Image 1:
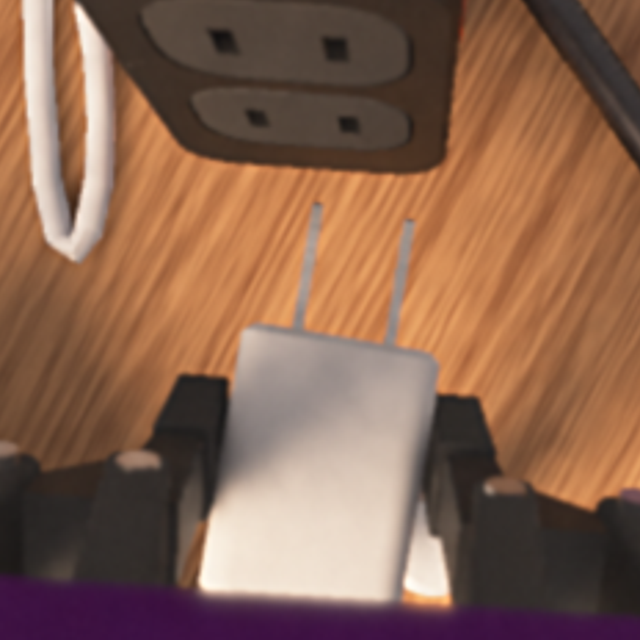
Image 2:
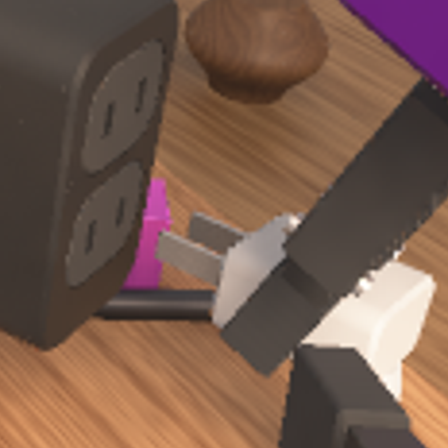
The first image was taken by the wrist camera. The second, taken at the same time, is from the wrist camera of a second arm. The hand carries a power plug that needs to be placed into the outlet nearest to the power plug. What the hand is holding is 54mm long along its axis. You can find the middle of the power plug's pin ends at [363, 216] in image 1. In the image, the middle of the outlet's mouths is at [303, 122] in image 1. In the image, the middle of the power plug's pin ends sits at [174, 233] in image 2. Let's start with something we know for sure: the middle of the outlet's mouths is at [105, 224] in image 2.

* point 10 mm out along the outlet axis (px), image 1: [298, 194]
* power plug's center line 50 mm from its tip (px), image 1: [305, 573]
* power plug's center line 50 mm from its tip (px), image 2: [381, 328]
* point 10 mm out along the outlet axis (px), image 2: [146, 242]
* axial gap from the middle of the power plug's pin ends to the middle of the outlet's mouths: 12.0 mm
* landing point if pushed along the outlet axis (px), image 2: [126, 212]
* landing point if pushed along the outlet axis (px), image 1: [369, 129]
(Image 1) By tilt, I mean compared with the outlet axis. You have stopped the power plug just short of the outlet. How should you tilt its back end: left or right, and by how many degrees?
Right, 5°
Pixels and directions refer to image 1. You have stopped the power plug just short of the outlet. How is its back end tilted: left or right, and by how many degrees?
Left, 5°
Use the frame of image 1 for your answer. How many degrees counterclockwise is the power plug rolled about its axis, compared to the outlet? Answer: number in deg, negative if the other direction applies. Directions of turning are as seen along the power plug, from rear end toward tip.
-4
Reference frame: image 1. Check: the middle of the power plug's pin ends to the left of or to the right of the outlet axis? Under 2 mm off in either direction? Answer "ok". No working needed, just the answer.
right
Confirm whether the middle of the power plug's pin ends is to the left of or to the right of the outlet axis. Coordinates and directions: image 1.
right
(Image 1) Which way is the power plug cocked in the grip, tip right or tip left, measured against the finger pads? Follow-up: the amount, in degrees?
right, 5°
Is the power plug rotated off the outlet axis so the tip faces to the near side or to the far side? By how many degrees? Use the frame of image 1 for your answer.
far side, 2°
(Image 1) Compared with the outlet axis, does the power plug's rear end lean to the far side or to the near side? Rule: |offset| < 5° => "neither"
neither
